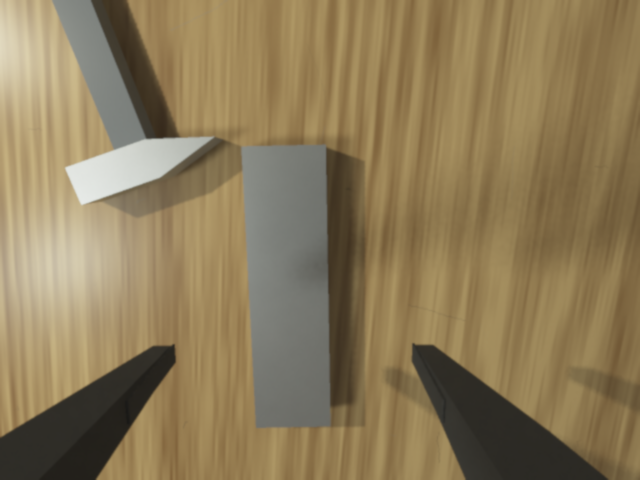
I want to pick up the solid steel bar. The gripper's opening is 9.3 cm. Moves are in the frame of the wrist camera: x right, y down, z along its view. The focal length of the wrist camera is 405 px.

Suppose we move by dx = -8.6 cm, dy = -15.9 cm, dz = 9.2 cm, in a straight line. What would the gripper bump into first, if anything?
The hammer

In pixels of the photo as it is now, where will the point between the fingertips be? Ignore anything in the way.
[165, 54]

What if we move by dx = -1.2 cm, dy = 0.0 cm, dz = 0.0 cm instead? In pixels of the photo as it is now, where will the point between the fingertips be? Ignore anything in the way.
[264, 352]

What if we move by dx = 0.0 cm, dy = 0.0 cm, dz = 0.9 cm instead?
[295, 346]

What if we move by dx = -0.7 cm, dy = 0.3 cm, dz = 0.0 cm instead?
[276, 360]
